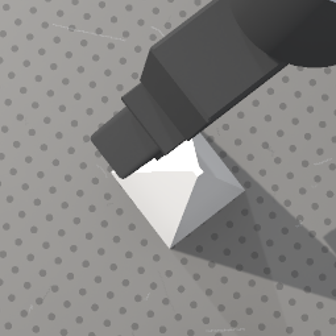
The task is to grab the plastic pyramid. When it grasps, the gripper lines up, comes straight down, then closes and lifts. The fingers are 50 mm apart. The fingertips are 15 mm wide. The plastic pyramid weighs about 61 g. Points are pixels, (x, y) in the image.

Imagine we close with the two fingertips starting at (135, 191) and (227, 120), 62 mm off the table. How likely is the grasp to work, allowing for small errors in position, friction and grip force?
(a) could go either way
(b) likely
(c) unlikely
b
